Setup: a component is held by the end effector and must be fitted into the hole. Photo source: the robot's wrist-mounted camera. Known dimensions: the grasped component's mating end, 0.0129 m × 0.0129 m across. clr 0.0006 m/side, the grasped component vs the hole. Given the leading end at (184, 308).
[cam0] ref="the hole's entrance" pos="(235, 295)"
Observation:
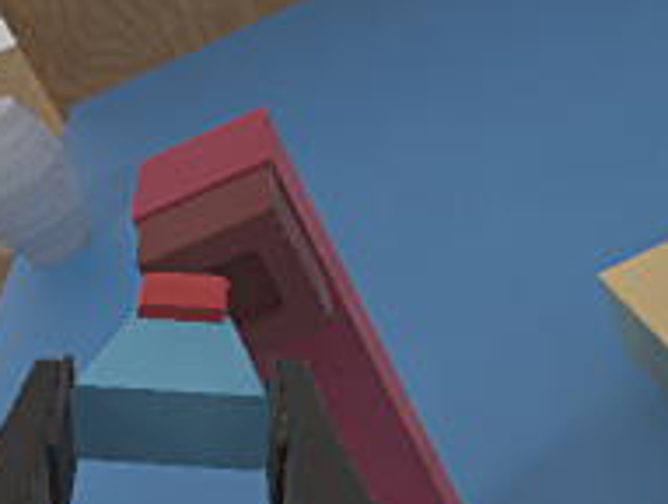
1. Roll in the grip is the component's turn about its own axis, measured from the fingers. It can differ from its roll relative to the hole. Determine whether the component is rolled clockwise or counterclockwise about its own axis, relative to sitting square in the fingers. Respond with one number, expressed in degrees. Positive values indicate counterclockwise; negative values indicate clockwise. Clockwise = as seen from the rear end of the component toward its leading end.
-2
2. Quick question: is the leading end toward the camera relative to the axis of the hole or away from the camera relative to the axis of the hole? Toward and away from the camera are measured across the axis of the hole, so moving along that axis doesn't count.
toward
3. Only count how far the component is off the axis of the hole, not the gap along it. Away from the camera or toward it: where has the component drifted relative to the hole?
Toward it
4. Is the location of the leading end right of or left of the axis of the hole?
left
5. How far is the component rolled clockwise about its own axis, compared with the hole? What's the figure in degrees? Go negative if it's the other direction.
+28
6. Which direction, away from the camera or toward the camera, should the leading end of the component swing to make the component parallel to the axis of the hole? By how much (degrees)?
away, 2 degrees
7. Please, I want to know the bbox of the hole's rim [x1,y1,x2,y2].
[180, 247, 290, 342]
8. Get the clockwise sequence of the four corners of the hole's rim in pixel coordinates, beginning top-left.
(180, 279), (255, 247), (290, 311), (216, 342)
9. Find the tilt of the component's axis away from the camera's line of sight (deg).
34 degrees
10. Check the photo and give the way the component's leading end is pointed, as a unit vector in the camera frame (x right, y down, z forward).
[0.06, -0.49, 0.87]
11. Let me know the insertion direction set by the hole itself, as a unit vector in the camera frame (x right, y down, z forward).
[0.00, -0.47, 0.88]
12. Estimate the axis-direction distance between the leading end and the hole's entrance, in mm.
18.5 mm
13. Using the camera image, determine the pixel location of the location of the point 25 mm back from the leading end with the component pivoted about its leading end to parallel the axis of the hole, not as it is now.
(182, 406)
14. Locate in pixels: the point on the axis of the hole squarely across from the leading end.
(239, 356)
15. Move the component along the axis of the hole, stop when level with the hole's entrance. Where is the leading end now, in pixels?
(186, 250)
